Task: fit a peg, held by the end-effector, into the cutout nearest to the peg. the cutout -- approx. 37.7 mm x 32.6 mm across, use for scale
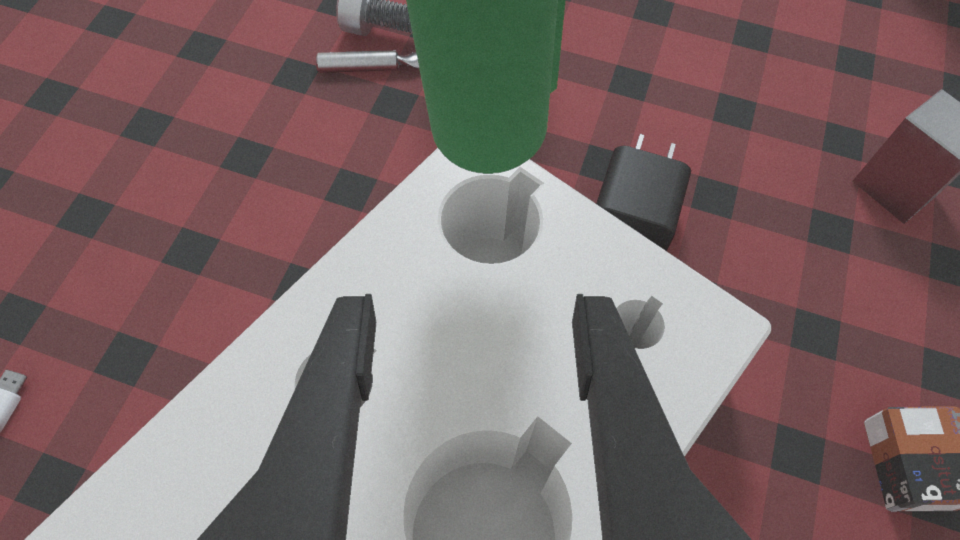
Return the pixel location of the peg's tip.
(489, 122)
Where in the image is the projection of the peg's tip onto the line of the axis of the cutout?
(496, 134)
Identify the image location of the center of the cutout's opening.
(490, 218)
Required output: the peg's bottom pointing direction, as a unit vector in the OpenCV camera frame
[0.05, 0.35, 0.93]
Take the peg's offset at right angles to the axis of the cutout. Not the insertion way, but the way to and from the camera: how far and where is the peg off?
4.2 mm too far from the camera
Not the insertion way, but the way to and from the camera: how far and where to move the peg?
4.2 mm closer to the camera
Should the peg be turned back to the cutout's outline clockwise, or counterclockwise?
counterclockwise
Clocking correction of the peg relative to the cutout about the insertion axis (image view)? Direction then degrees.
CCW 11 deg
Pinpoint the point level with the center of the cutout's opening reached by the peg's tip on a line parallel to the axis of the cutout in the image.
(484, 207)
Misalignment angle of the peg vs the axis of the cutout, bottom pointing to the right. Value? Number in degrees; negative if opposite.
+3
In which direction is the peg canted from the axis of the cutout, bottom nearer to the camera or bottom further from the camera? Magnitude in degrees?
7° further
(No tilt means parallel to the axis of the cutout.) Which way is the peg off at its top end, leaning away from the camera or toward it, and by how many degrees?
Toward the camera, 7°
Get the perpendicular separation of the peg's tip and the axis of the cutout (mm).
4.7
